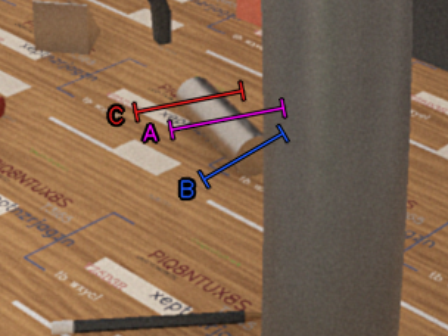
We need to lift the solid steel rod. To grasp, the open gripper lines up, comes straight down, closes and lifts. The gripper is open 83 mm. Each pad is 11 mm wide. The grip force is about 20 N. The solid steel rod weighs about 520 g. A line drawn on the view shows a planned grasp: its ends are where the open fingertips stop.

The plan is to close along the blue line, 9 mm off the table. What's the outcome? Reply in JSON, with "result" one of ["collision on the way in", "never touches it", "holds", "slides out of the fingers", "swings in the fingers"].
{"result": "swings in the fingers"}
